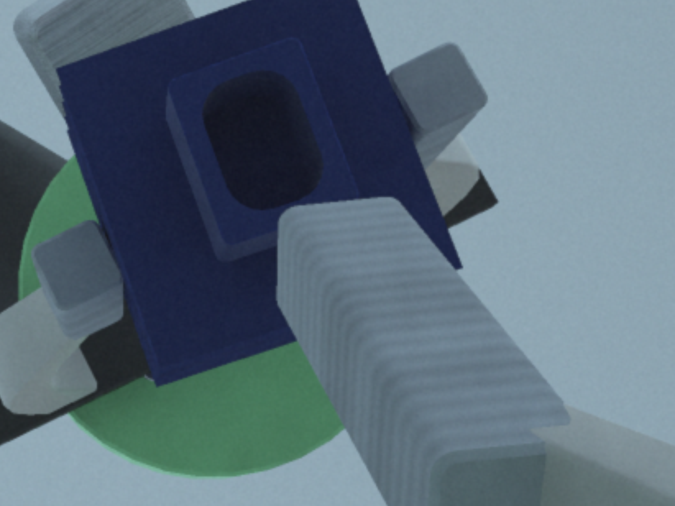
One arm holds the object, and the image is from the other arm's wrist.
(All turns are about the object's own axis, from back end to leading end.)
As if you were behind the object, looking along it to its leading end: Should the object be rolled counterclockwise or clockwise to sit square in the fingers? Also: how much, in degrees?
Clockwise, 8°
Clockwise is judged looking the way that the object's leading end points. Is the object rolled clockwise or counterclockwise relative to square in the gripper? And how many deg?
Counterclockwise, 8°
